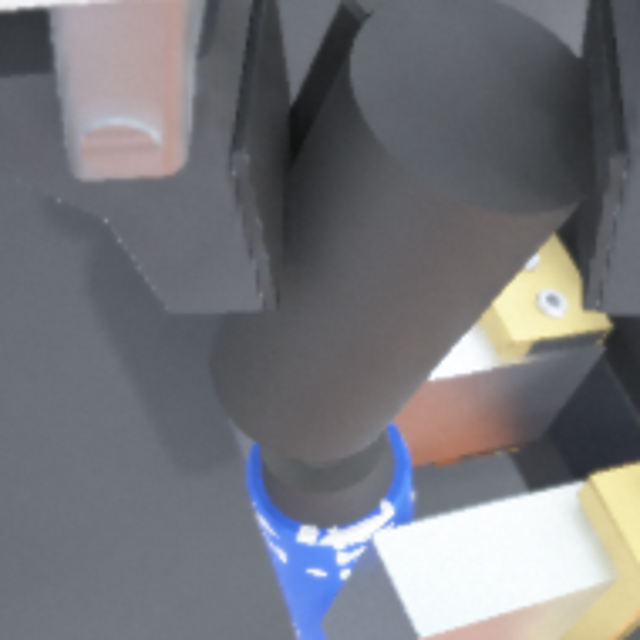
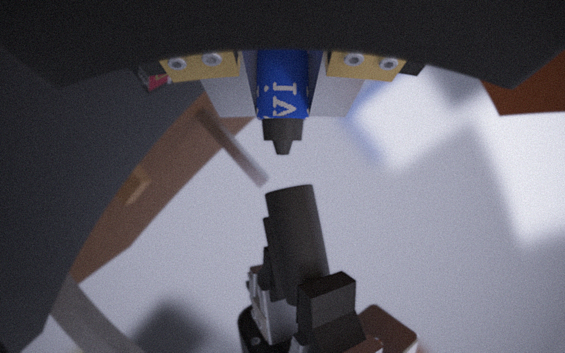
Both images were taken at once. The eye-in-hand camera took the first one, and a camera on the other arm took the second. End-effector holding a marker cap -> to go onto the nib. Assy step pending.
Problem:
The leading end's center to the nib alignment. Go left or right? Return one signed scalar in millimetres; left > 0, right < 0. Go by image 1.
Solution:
-0.4
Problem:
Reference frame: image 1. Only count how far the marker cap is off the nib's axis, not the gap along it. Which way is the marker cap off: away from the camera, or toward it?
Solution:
toward
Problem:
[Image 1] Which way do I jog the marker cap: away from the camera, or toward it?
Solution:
away
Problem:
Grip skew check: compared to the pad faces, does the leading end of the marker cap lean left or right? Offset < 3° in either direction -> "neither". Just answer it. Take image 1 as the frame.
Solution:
Left
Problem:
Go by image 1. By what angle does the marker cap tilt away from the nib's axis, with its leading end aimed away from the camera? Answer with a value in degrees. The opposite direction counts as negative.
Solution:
7
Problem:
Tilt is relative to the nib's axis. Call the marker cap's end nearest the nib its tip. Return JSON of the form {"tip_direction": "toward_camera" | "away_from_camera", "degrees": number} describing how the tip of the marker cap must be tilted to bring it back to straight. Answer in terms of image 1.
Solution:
{"tip_direction": "toward_camera", "degrees": 7}
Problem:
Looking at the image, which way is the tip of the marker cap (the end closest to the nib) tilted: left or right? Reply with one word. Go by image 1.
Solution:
left
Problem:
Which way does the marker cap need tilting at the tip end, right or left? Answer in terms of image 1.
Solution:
Right
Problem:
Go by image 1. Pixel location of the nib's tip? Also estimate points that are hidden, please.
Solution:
(318, 413)
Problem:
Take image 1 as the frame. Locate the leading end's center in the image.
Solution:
(305, 370)
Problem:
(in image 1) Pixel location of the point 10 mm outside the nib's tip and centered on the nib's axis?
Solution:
(309, 364)
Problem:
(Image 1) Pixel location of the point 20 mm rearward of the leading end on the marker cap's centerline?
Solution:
(375, 261)
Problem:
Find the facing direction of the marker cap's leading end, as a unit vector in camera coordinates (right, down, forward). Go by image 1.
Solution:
[-0.37, 0.26, 0.89]
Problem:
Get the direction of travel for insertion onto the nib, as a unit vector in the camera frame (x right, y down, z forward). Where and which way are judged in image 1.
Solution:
[-0.01, 0.32, 0.95]
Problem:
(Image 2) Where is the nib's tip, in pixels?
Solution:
(282, 154)
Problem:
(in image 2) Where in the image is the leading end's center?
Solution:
(288, 189)
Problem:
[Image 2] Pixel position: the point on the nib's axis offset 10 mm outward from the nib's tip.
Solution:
(282, 182)
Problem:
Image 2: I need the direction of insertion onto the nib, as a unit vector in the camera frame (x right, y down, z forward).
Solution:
[0.00, -0.99, -0.17]
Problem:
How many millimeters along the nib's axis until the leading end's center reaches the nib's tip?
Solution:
12.8 mm
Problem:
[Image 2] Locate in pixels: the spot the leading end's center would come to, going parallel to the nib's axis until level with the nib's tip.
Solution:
(288, 154)
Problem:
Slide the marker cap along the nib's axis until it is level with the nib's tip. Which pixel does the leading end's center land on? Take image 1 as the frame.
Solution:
(317, 434)
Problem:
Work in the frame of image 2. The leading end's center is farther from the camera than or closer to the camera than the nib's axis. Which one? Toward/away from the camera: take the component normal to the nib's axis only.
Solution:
Farther
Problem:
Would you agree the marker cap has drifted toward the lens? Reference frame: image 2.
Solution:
No
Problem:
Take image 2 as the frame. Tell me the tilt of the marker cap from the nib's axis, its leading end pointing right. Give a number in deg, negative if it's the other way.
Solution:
-11
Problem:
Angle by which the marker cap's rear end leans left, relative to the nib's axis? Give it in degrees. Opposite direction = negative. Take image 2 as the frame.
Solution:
-11
